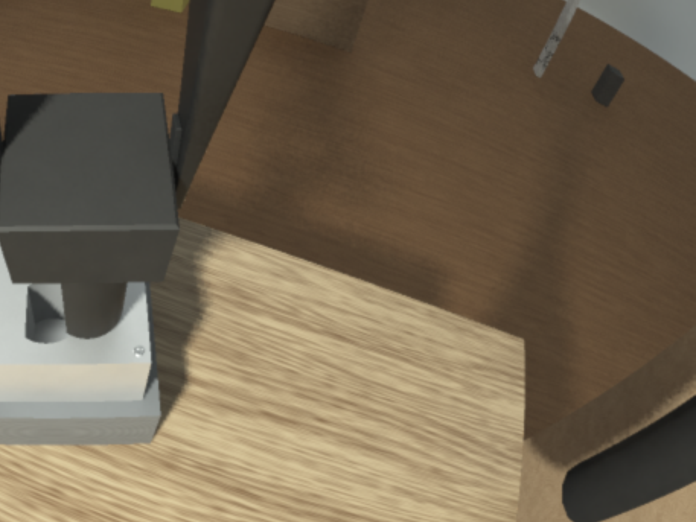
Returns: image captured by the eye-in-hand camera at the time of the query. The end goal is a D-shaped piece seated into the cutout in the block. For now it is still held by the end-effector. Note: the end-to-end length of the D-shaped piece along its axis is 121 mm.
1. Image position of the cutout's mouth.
[47, 311]
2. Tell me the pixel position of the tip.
[87, 305]
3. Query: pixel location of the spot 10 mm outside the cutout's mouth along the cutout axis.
[45, 300]
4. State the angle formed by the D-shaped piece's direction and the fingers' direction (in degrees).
9.3°
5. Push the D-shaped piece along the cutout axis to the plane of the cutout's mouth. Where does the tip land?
[87, 310]
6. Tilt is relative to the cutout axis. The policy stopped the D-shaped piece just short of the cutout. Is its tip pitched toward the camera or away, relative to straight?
Its tip is pitched away from the camera.
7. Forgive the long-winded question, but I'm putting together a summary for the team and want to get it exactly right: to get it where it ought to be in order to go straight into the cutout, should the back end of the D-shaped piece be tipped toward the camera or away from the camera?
Away
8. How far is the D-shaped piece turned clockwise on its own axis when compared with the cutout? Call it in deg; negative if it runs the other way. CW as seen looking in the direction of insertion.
0.0
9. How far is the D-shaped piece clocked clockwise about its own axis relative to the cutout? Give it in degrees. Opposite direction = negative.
0.0
